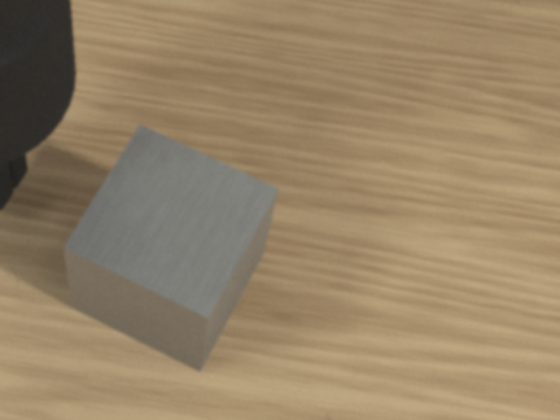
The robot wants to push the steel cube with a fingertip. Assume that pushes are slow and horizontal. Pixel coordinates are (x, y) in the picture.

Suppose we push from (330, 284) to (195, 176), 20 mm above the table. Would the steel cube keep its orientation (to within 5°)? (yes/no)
no
